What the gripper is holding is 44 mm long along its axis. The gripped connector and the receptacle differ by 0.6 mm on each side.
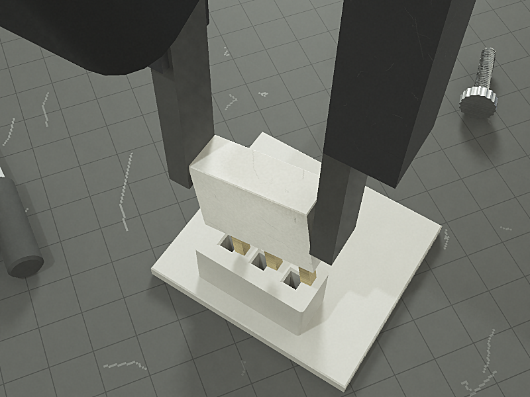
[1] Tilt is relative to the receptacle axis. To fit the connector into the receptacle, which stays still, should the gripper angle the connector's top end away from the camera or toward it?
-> Angle the top end 6 degrees toward the camera.
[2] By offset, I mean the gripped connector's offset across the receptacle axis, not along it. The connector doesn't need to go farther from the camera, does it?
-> Yes, it does.
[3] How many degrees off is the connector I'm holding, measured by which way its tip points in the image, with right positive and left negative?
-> 7°
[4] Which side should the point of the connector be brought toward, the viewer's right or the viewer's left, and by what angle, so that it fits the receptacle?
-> The viewer's left, 7°
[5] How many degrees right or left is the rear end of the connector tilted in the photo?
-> 7° left.
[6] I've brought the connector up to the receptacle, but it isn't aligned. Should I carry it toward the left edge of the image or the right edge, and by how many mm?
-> The left edge, 4.3 mm
